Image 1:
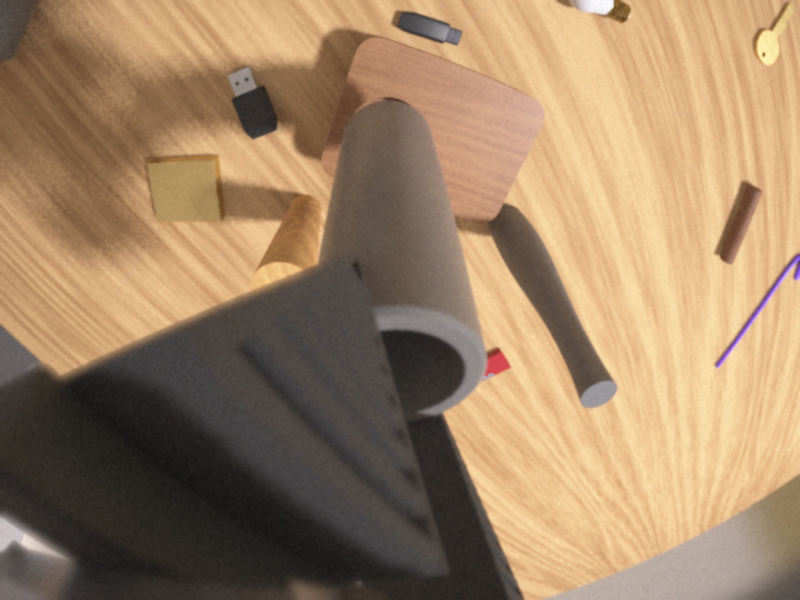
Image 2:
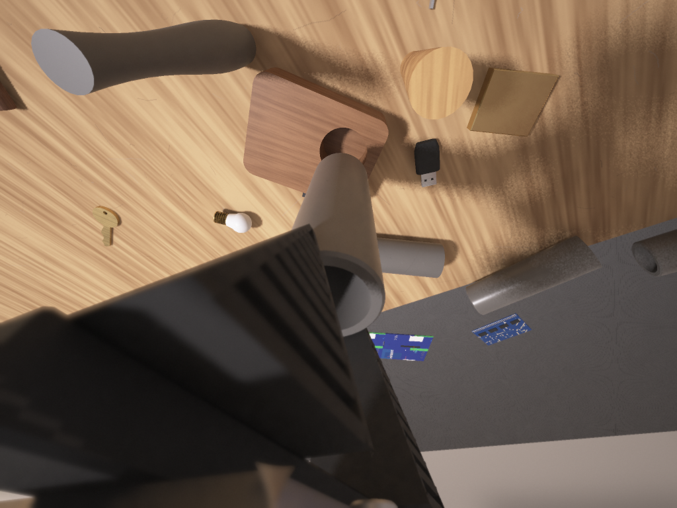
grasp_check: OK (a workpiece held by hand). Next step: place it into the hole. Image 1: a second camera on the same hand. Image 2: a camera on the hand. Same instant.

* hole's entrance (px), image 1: (385, 132)
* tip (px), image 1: (387, 142)
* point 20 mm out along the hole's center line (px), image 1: (387, 144)
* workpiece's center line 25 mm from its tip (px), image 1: (388, 170)
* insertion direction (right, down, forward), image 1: [-0.06, -0.60, 0.80]
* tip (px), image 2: (340, 181)
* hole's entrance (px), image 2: (343, 153)
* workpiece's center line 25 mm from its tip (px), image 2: (338, 195)
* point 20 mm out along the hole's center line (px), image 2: (341, 163)
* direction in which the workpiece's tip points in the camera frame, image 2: [0.04, -0.55, 0.83]
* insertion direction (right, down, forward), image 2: [0.07, -0.64, 0.76]
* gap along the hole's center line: 35.2 mm
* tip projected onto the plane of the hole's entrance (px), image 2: (343, 160)
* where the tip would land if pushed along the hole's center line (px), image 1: (384, 122)
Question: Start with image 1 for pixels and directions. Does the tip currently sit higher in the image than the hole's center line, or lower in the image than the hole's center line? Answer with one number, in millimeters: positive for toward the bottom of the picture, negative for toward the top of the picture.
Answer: -5.2
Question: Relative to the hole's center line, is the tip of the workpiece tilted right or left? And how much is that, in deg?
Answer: 1 degree right
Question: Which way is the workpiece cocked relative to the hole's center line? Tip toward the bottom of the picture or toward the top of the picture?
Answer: up
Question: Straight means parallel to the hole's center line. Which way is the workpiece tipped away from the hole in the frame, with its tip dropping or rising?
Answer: rising
